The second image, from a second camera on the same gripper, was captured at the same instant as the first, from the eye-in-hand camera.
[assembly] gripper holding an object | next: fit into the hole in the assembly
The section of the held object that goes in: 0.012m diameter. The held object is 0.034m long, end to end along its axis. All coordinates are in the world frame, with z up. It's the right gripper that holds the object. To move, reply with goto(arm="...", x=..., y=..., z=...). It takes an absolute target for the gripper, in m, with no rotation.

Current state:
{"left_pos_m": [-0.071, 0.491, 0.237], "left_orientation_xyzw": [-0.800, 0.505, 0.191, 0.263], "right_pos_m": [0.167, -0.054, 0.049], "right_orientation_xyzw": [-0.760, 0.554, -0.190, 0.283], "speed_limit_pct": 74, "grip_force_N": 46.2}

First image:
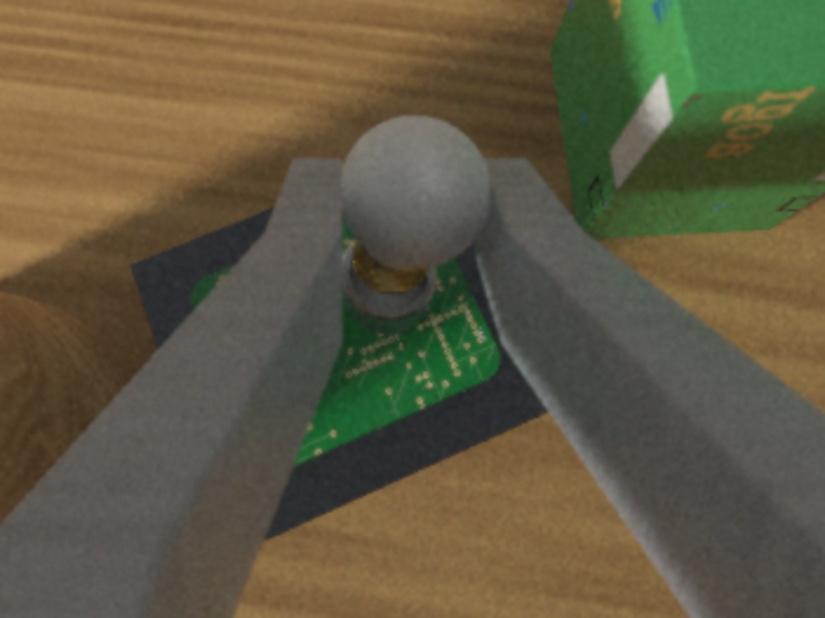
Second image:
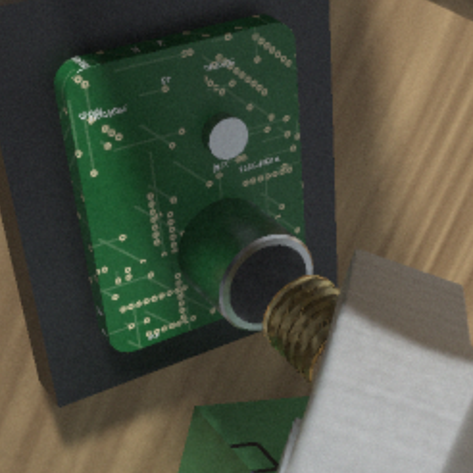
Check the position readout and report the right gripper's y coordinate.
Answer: -0.054

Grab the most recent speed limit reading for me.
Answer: 74%

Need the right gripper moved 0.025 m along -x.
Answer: goto(arm="right", x=0.142, y=-0.054, z=0.049)
